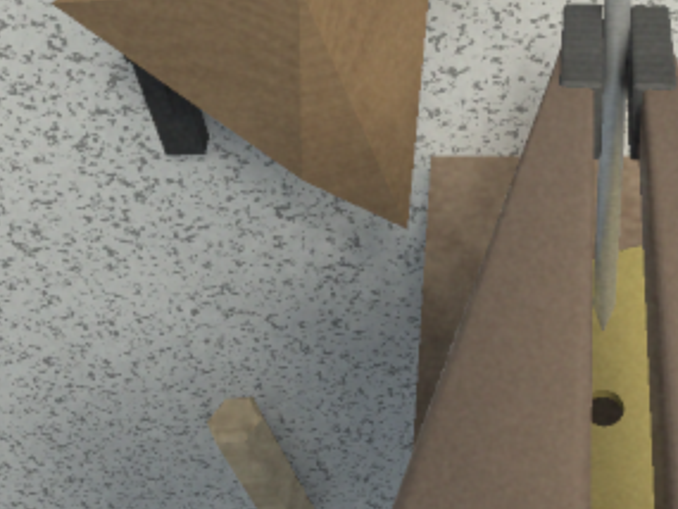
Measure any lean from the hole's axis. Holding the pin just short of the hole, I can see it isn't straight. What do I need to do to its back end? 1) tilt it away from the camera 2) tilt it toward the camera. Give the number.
2

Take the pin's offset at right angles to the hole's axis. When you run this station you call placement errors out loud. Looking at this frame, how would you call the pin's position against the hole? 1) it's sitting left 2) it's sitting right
1

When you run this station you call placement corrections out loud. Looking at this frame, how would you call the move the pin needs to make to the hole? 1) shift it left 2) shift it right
2

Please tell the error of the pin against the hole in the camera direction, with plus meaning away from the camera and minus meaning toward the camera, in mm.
+7.6 mm

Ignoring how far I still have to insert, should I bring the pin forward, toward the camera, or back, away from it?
I should bring it forward.

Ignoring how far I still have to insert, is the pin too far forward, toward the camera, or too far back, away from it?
It's too far back.

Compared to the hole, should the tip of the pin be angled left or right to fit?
Left.

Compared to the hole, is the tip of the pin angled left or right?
Right.
